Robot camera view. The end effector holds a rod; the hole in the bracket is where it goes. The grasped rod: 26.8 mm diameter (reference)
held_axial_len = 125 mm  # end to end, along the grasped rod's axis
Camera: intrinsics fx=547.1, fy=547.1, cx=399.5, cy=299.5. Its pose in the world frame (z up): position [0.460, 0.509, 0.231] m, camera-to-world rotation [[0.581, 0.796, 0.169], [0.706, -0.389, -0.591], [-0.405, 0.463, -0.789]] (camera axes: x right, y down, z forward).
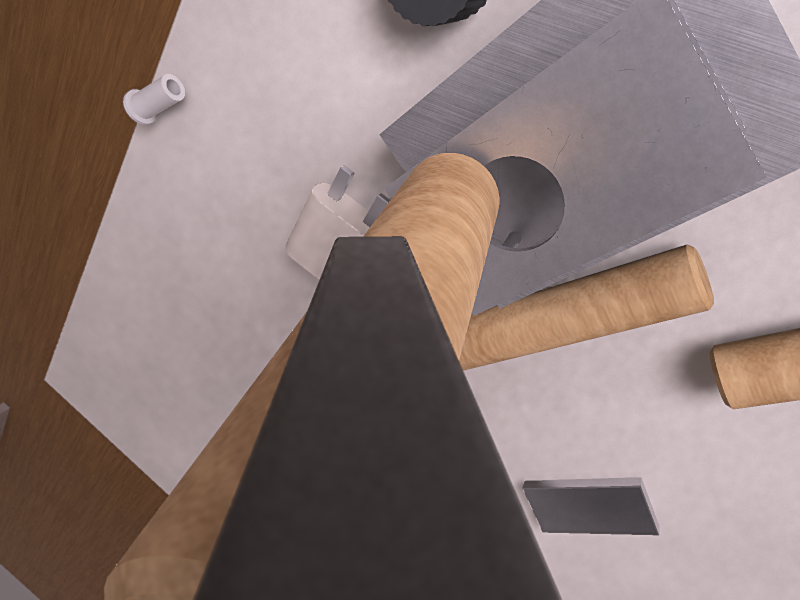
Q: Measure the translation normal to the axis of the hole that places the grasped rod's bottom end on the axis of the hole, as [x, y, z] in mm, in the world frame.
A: [11.2, 12.7, 0.0]

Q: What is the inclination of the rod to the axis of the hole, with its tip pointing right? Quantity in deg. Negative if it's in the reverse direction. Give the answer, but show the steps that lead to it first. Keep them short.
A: Tip at (451, 198)
30 mm back along its center line: (430, 242)
If it were straight, that would be at (409, 238)
The difference has a component of 20.3 px right
At about 4.0 px/mm, that's 20.3 / 4.0 = 5.1 mm
Its tail end leans asin(5.1 / 30) = 10° that way, so its tip points left
So: -10

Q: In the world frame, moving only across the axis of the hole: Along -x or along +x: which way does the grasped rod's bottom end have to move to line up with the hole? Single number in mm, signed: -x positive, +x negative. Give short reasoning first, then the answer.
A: Move right ≈ 16.9 mm, along [0.64, 0.77, 0.00]
Move toward the bottom of the picture ≈ 0.6 mm, along [0.77, -0.64, 0.00]
x: 16.9 × 0.64 + 0.6 × 0.77 = 11.3 mm
So: -11.3

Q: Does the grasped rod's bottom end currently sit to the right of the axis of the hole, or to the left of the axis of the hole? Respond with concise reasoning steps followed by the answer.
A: Tip at (451, 198), hole at (513, 205)
Gap along the axis ≈ 3.0 mm
Pushed straight in, it lands at (455, 195)
Its miss has a component of 59.2 px left
Scale that way ≈ 3.5 px/mm
Offset = 59.2 / 3.5 = 16.9 mm
So: left

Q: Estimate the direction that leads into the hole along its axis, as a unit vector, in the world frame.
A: [0.00, 0.00, -1.00]

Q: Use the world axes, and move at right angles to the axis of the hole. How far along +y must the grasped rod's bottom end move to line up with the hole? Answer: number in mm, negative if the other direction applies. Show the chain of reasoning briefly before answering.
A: Move right ≈ 16.9 mm, along [0.64, 0.77, 0.00]
Move toward the bottom of the picture ≈ 0.6 mm, along [0.77, -0.64, 0.00]
y: 16.9 × 0.77 + 0.6 × -0.64 = 12.6 mm
So: +12.6

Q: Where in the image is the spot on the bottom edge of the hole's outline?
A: (508, 250)

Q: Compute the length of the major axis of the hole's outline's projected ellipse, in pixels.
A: 99

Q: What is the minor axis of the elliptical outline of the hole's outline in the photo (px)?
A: 94

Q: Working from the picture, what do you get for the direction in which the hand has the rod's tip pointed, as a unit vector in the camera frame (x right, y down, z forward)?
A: [0.24, -0.50, 0.83]

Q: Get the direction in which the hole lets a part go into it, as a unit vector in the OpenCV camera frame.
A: [0.40, -0.46, 0.79]

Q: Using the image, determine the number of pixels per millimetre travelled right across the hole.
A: 3.6

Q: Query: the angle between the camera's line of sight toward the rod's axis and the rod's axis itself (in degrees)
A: 22

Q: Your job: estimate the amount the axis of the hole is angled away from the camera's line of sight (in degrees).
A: 23
